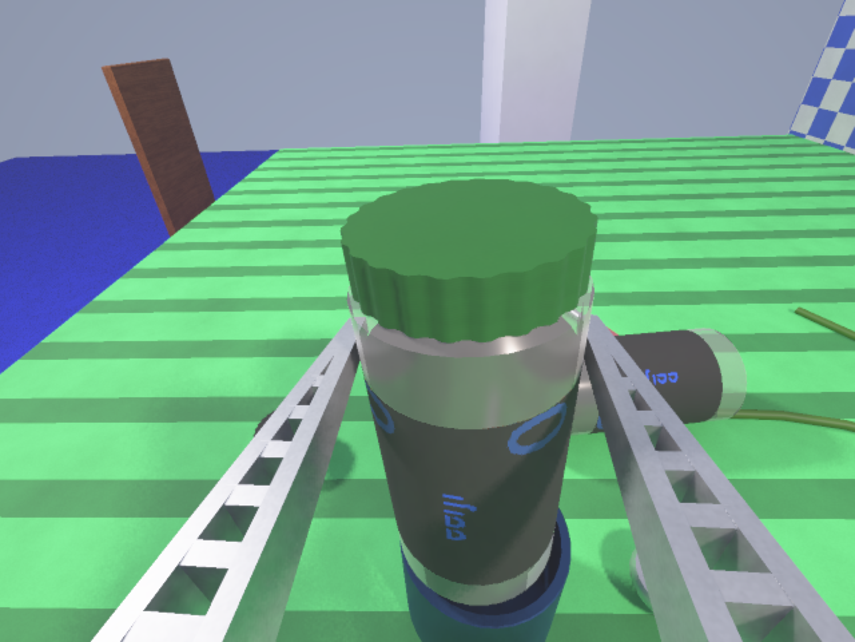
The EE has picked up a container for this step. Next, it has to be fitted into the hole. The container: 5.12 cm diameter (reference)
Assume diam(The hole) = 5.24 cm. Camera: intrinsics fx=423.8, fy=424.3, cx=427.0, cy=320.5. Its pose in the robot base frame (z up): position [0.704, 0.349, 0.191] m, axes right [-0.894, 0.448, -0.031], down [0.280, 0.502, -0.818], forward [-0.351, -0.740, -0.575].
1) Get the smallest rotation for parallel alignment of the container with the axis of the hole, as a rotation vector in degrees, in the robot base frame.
[-1, -2, 0]

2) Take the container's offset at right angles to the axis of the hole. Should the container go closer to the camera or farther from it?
Farther

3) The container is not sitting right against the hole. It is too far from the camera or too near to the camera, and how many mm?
Too near to the camera, by 1.2 mm.

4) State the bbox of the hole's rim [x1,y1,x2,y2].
[409, 465, 560, 614]

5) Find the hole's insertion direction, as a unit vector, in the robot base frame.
[0.00, 0.00, -1.00]

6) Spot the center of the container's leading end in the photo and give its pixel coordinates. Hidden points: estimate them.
(474, 524)

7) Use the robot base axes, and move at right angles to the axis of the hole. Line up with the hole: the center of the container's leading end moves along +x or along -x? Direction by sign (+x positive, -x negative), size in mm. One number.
-3.4

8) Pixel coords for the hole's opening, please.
(483, 529)

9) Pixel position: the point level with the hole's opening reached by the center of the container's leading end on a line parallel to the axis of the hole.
(474, 531)

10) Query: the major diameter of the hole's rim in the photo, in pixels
158 px

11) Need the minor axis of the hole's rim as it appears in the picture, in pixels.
143 px

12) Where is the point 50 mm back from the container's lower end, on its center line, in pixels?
(471, 424)

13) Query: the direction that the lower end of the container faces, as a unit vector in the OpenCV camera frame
[0.08, 0.82, 0.57]

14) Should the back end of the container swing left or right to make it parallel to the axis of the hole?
right

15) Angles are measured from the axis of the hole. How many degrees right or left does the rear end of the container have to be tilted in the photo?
3° right.

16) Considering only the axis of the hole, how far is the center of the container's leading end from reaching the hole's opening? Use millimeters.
4.8 mm

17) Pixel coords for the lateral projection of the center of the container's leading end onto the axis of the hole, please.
(484, 522)

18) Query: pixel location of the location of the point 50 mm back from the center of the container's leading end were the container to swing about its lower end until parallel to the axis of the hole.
(480, 424)
